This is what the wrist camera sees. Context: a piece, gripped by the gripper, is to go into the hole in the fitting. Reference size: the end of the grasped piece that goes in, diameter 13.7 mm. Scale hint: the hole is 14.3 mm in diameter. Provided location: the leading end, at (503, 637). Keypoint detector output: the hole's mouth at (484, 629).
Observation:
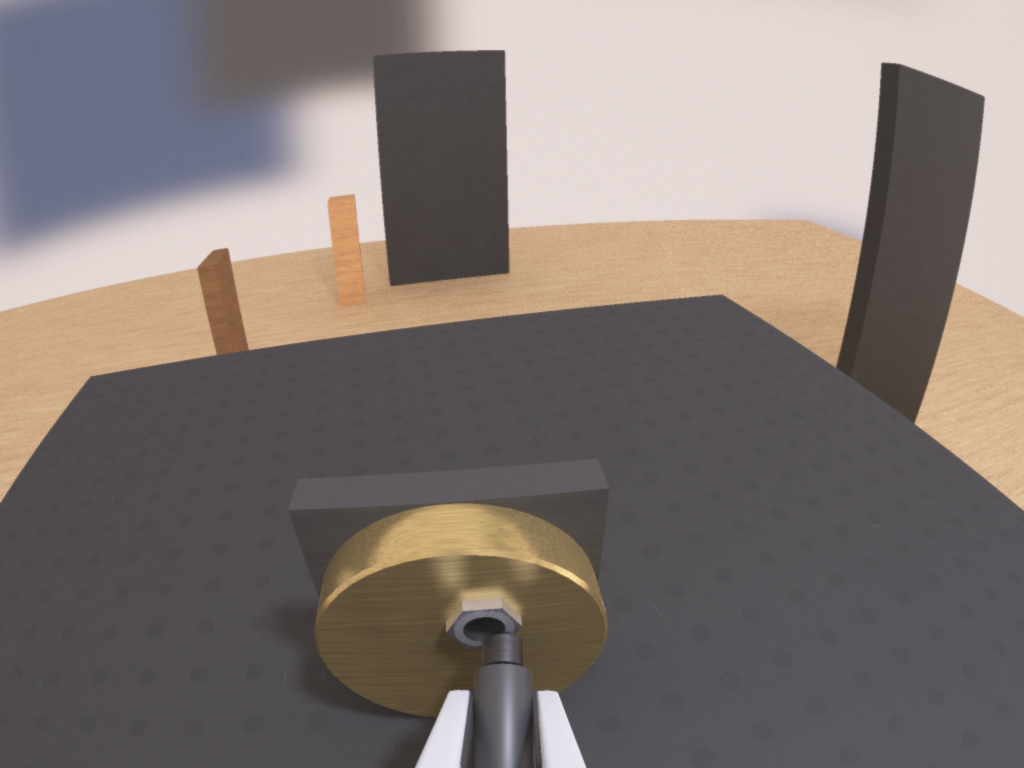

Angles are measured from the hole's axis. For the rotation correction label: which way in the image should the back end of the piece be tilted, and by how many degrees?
Right, 6°
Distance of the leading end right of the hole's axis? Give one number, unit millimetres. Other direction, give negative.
+6.2
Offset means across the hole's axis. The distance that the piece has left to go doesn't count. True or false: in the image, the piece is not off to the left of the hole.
True
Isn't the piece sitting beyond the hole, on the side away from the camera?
Yes
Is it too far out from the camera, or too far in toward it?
Too far out from the camera, 4.1 mm.
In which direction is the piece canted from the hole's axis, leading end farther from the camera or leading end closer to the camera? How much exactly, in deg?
Closer, 10 deg
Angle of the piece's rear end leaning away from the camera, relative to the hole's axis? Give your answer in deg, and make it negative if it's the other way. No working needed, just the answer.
+10
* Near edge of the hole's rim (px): (482, 617)
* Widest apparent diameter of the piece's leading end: 28 px
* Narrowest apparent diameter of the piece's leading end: 12 px
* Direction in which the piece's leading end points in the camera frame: [0.00, -0.62, 0.78]
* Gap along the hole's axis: 1.1 mm
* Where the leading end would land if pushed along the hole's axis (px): (503, 634)
